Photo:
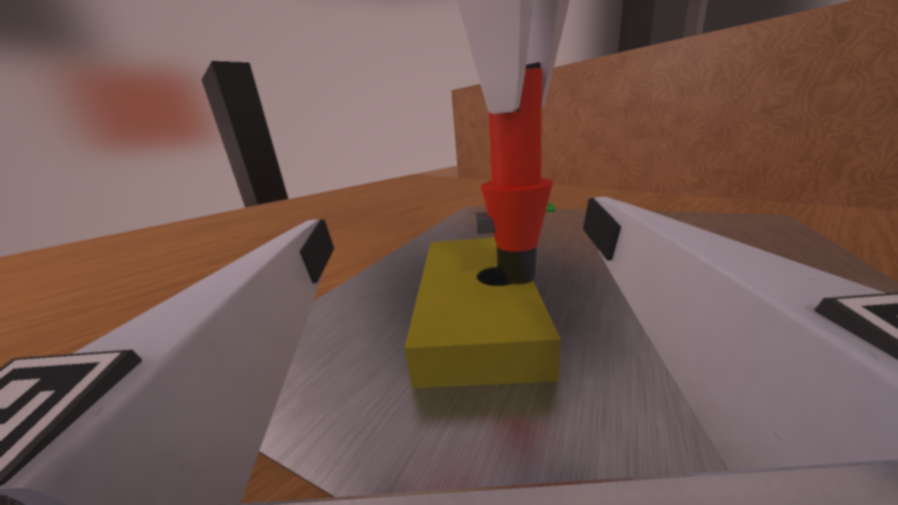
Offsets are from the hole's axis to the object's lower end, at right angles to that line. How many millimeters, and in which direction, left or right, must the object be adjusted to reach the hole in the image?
10.3 mm, left
